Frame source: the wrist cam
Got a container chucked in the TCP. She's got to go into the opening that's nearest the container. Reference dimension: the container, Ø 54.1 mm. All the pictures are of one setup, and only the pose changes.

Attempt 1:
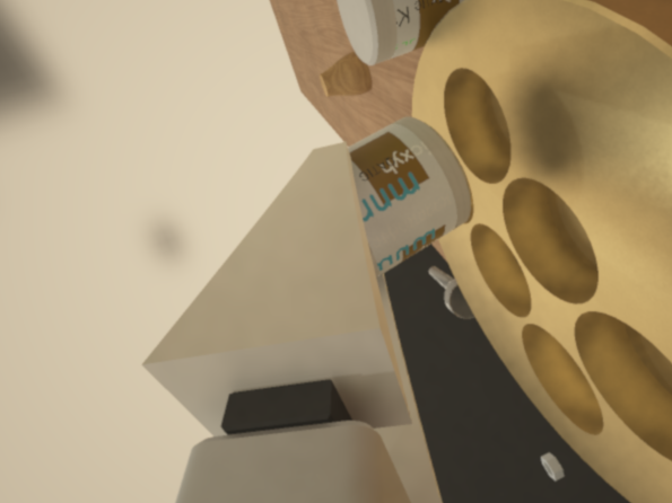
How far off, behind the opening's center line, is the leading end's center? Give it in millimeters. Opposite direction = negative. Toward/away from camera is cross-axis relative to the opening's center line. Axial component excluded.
-3.9
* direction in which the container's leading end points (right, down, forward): [0.85, -0.49, 0.18]
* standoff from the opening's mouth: 26.5 mm

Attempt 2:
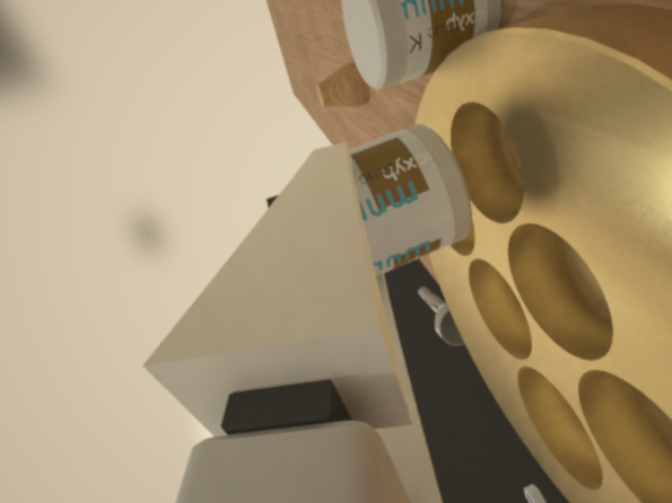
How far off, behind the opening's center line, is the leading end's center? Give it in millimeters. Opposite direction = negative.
2.3
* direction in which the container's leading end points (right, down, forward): [0.92, -0.37, 0.10]
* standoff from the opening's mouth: 19.8 mm

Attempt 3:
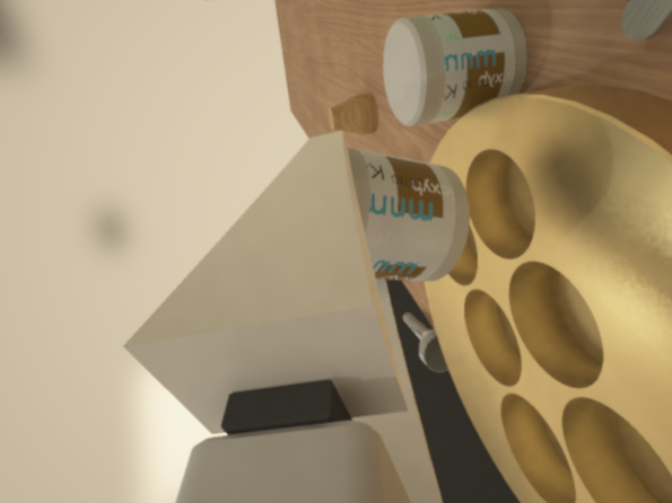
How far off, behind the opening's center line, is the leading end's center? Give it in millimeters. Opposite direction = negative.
-3.7
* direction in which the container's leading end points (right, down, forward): [0.91, 0.12, 0.39]
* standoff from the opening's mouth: 36.4 mm

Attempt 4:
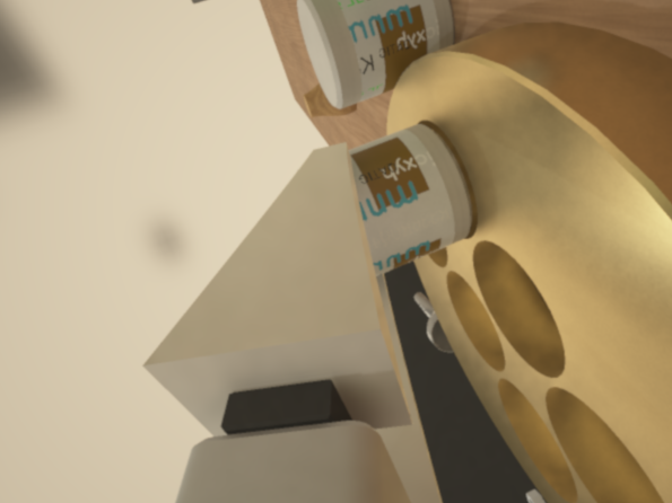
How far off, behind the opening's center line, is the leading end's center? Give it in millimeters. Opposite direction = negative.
0.0
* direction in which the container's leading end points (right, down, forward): [0.92, -0.37, 0.10]
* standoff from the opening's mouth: 0.7 mm

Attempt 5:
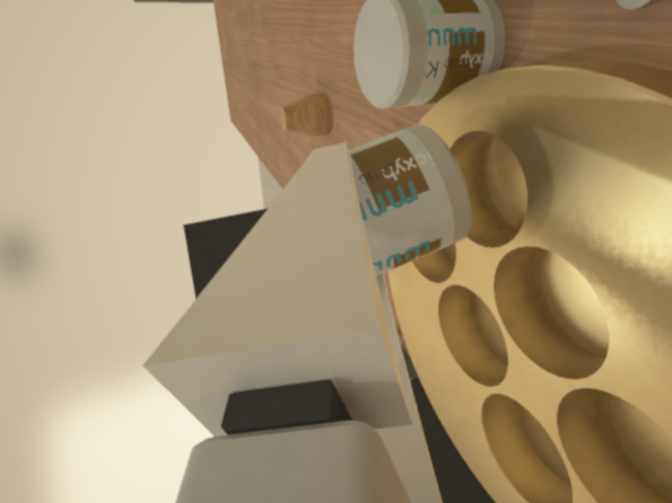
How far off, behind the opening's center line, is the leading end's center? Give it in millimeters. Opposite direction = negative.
-3.5
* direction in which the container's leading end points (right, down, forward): [0.92, -0.37, 0.10]
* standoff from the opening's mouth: 22.8 mm

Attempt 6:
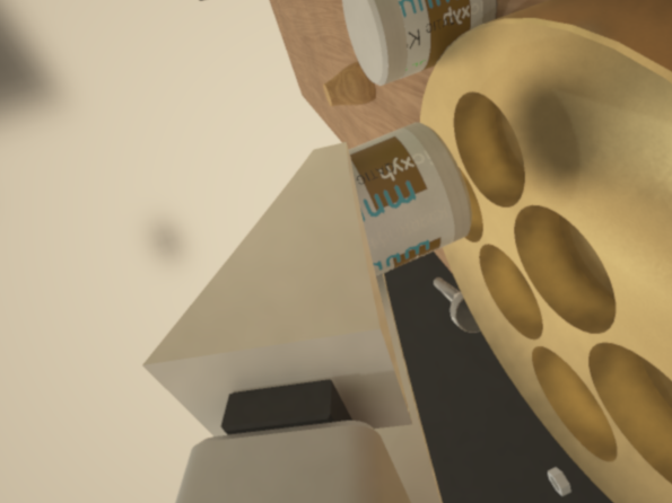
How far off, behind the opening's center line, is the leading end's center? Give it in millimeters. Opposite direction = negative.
-5.6
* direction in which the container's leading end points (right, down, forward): [0.92, -0.39, 0.07]
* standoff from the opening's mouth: 26.4 mm

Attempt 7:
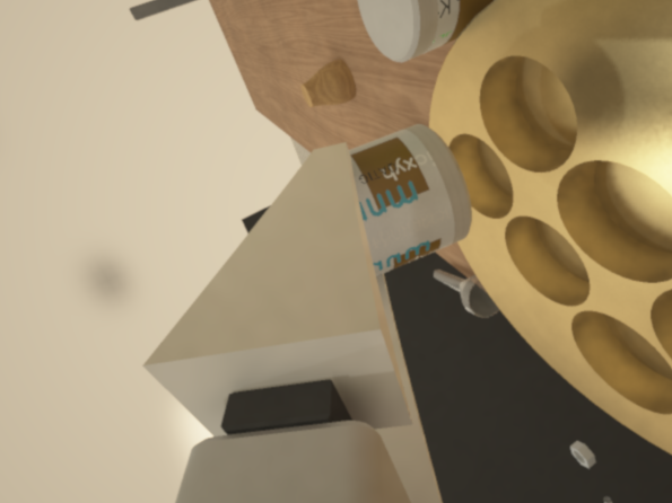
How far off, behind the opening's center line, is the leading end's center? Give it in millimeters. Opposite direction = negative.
5.6
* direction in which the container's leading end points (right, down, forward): [0.92, -0.37, 0.10]
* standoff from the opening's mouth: 47.9 mm
